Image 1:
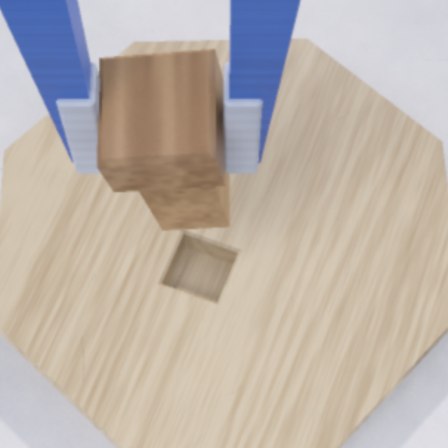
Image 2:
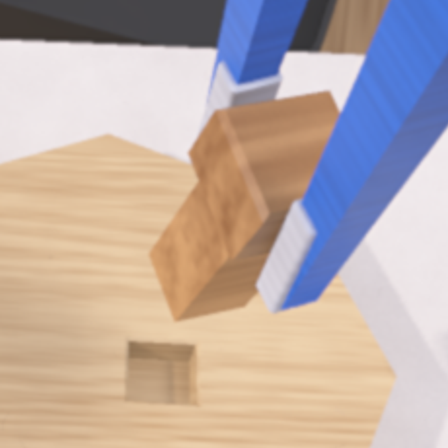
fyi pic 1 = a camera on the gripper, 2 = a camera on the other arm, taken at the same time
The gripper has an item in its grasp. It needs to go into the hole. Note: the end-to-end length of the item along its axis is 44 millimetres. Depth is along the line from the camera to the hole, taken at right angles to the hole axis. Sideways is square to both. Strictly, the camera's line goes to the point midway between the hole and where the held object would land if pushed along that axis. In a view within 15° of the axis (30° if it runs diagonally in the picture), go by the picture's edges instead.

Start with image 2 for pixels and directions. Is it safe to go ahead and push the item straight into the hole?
Not yet. Tilt the item's tail end 11° left, pivoting on its tip. Turn it 21° clockwise, as seen from its tail end. Then guide it straight in.
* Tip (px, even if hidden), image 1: [196, 197]
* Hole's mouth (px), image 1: [200, 267]
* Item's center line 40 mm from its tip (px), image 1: [159, 115]
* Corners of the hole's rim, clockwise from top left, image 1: [183, 232], [238, 251], [217, 302], [161, 282]
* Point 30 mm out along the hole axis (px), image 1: [197, 211]
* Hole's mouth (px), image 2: [163, 370]
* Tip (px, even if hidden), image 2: [195, 281]
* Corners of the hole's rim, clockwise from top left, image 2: [128, 339], [196, 343], [198, 403], [128, 399]
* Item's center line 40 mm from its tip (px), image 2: [289, 165]
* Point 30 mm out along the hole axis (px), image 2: [188, 299]
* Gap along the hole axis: 36 mm
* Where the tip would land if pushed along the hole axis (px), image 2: [163, 370]
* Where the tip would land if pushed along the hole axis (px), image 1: [200, 267]
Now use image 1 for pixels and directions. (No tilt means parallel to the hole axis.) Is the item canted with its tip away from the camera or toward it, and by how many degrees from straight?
Tip away from the camera, 7°
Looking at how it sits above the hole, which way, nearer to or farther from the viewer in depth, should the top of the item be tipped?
Away from the viewer
